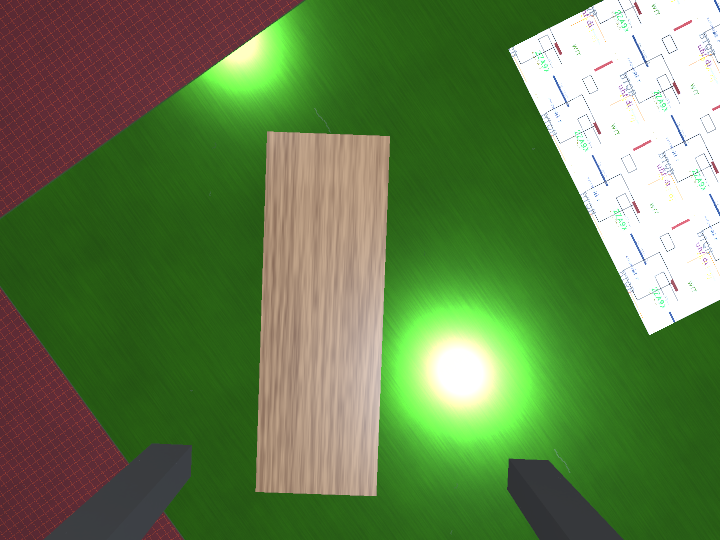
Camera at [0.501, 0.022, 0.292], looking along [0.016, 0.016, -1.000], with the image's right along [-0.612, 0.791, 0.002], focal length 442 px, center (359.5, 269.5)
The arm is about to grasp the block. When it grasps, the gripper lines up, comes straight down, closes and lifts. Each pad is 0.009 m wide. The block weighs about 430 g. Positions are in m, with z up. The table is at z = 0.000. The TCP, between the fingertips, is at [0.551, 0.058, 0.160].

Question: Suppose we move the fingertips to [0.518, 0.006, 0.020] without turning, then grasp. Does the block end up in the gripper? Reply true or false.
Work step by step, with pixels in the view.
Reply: Open fingertips: [244, 263] and [399, 270]
Their height above the table: 0.020 m
Way in: clear.
The fingers overlap it by 0.037 m from their tips.
Width at the pads: 0.065 m
Once gripped, the pads press on it head-on.
Weight: about 430 g
Center of mass: [326, 309], 0.025 m horizontally from the middle of where it's gripped
The pads can hold that.
Answer: true

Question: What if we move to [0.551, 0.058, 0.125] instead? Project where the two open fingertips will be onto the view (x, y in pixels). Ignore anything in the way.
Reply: [226, 418] and [476, 429]

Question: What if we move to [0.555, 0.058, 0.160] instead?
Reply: [185, 468] and [500, 481]
